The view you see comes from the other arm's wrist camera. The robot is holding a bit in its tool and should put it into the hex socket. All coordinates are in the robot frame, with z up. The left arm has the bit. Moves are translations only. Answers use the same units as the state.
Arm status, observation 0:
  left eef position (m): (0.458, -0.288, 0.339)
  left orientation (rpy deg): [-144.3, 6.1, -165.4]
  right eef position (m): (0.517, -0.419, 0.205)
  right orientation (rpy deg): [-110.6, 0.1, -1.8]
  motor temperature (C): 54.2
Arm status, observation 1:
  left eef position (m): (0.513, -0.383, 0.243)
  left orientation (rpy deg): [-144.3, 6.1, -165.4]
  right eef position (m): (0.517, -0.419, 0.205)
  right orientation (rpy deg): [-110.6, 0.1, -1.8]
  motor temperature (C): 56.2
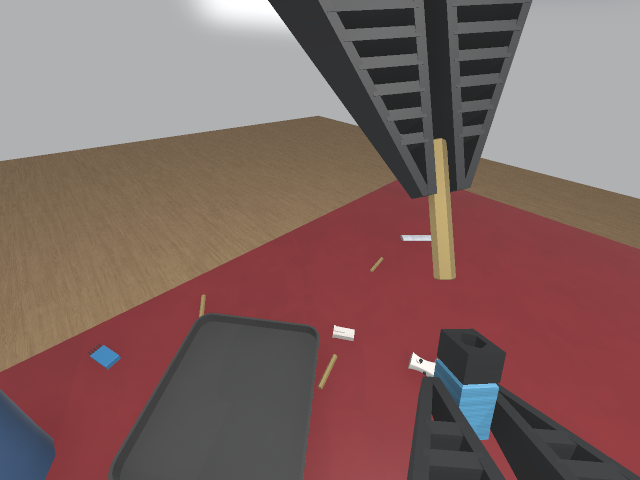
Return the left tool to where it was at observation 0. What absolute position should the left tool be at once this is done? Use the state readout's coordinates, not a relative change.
(0.458, -0.288, 0.339)
